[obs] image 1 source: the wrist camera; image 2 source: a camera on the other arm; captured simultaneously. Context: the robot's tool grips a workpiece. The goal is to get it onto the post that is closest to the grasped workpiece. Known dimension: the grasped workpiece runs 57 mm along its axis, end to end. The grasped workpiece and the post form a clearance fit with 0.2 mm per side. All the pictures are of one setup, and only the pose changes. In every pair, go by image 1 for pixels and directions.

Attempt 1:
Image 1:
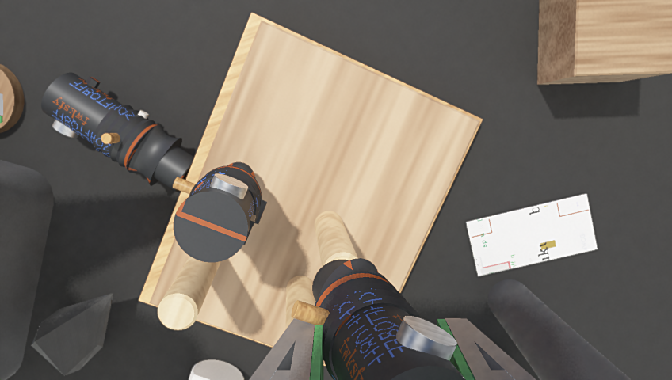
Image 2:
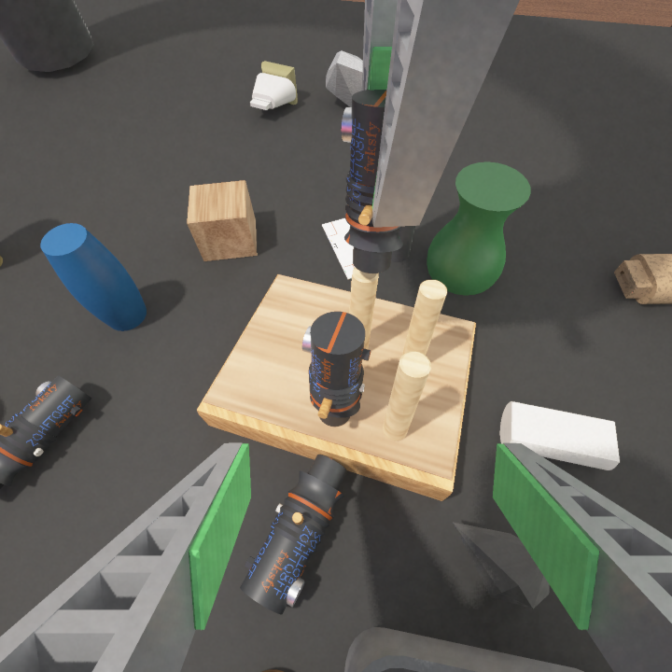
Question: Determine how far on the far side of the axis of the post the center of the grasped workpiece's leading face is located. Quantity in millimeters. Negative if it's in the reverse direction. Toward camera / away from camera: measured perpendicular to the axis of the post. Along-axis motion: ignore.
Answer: 1.2
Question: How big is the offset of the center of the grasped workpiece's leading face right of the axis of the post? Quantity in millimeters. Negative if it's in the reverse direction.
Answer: -1.8
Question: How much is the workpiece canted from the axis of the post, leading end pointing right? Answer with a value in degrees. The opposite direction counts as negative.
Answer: -6.8
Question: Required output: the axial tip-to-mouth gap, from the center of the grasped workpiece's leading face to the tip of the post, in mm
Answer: 6.0 mm

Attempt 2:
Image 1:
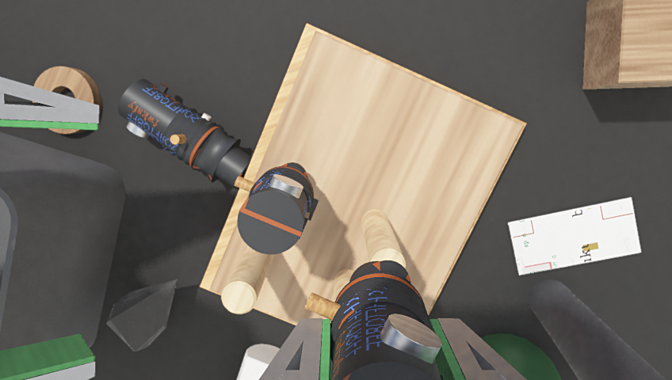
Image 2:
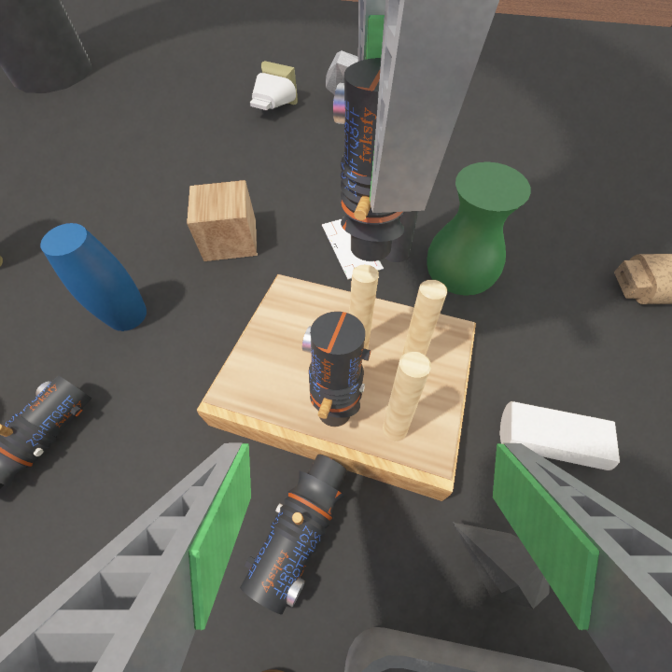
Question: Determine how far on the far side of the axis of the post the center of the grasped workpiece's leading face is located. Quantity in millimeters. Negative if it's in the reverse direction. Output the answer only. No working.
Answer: -1.4
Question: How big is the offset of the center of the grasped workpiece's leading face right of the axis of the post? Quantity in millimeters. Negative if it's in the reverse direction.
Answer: -4.7
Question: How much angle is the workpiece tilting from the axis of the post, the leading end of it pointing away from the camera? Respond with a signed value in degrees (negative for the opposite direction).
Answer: 3.4
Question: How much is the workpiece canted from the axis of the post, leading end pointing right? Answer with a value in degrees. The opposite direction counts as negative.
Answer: 2.1
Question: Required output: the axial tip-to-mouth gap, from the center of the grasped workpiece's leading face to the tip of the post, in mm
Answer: 16.4 mm
